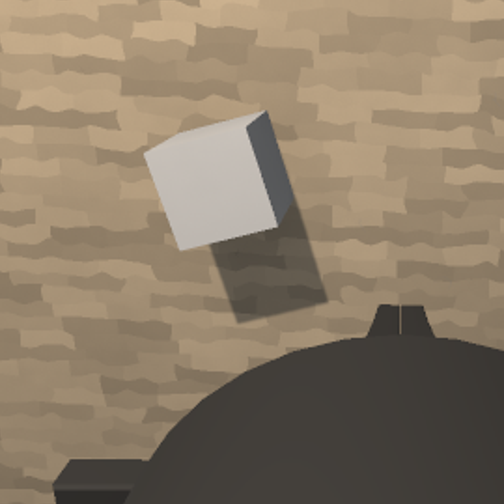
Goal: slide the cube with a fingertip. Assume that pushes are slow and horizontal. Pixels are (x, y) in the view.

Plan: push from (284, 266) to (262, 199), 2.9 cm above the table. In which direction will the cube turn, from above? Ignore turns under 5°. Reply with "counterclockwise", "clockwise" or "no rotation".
counterclockwise

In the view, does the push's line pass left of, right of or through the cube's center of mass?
Right of it

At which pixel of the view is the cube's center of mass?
(225, 177)

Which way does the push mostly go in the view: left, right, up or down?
up
